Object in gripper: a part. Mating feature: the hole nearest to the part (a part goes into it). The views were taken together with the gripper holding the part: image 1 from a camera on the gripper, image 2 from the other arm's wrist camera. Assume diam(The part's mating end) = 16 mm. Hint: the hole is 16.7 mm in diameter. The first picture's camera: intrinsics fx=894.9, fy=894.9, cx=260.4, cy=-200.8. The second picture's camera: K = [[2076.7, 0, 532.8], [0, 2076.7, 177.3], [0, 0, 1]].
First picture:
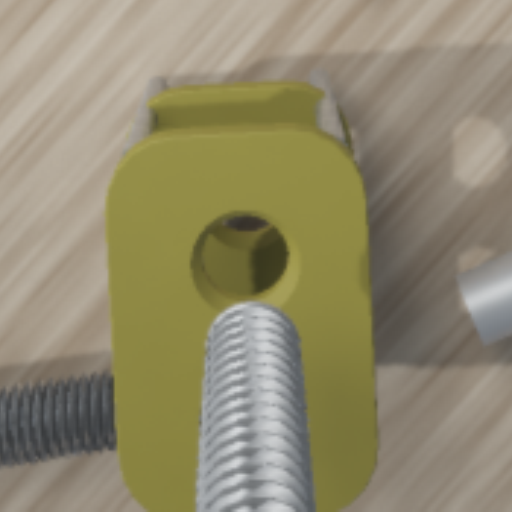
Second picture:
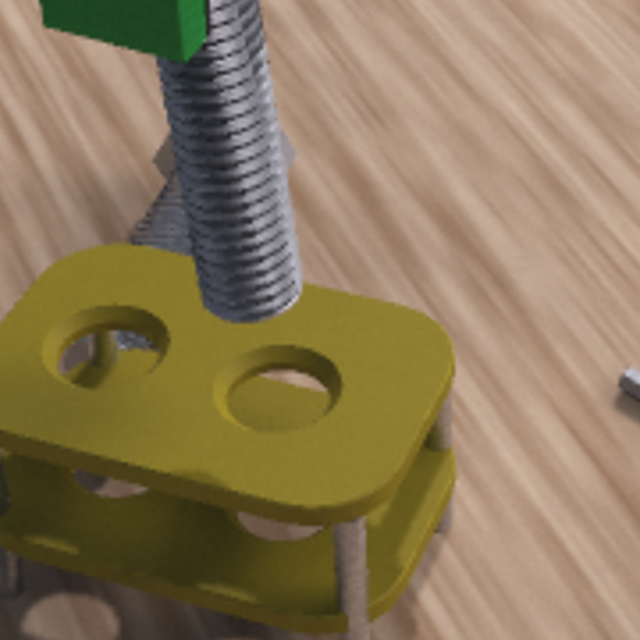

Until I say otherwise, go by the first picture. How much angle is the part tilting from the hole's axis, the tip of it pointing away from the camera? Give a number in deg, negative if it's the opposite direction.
-4
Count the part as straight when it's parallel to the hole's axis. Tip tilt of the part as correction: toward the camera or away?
As correction, the tip should be tilted 4° away from the camera.
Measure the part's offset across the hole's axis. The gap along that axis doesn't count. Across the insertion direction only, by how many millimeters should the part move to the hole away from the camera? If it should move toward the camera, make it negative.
-2.2 mm
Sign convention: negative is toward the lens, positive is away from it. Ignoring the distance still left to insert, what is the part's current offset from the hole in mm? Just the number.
2.2
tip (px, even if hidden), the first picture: (253, 343)
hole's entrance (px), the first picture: (245, 264)
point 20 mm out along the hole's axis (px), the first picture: (244, 329)
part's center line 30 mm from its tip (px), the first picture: (255, 501)
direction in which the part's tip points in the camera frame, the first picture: [-0.02, -0.09, 1.00]
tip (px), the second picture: (252, 293)
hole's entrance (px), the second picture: (277, 387)
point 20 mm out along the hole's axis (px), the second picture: (270, 291)
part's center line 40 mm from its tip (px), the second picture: (215, 76)
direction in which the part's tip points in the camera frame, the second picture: [0.05, 0.81, 0.59]
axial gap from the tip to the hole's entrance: 20.1 mm
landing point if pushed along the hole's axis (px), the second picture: (261, 390)
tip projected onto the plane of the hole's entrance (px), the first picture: (253, 275)
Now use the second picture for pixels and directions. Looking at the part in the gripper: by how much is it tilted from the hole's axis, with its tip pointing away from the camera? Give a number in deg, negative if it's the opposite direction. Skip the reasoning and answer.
-1
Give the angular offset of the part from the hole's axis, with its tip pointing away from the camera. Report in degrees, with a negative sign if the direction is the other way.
-1
